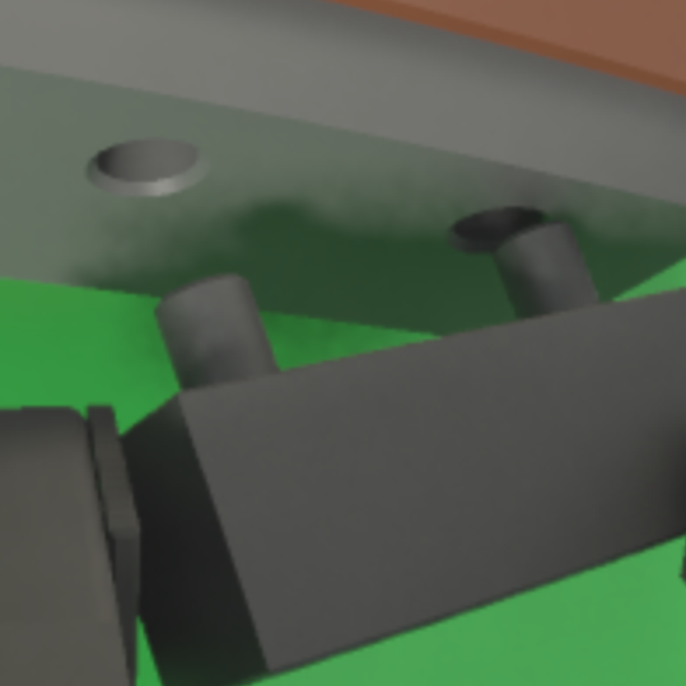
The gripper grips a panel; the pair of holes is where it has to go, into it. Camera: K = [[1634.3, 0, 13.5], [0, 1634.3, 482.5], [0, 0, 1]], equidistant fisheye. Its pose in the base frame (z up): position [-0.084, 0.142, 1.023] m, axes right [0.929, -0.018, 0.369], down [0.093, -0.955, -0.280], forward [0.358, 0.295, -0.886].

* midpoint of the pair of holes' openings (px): [335, 200]
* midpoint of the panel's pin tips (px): [377, 260]
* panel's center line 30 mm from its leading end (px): [488, 568]
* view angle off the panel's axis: 77°
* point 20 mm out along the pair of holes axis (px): [359, 398]
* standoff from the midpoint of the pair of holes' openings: 7.7 mm
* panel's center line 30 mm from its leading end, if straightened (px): [414, 578]
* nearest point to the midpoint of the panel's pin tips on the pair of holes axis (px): [344, 274]
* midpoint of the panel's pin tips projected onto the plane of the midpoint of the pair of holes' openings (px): [367, 186]

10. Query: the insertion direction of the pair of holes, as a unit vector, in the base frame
[-0.02, 1.00, 0.00]

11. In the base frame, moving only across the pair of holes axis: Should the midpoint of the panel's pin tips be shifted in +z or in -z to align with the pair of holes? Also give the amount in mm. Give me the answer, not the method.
-z, 3.6 mm

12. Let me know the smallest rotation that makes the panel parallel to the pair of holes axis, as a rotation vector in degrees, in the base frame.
[0, 0, -16]

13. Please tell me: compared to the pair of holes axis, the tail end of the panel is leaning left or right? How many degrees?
right, 13°

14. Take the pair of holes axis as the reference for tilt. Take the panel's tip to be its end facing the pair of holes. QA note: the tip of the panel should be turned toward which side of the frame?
Right

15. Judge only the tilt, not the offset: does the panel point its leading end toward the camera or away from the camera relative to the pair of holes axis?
toward

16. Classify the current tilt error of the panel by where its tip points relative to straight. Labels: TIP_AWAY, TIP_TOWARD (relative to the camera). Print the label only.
TIP_TOWARD

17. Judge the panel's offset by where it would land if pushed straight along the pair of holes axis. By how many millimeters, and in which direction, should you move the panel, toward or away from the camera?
2.2 mm away from the camera

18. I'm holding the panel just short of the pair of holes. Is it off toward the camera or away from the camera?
It's off toward the camera.

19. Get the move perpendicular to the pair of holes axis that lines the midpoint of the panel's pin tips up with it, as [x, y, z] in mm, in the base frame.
[-1.3, 0.0, -3.6]

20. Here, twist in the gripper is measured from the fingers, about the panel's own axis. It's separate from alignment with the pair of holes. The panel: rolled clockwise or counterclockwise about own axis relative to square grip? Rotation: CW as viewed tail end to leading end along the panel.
clockwise

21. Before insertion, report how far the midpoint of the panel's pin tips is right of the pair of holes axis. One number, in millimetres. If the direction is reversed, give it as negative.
3.2

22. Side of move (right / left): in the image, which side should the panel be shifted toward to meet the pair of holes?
Left
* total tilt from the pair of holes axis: 16°
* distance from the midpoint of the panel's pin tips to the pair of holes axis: 3.9 mm
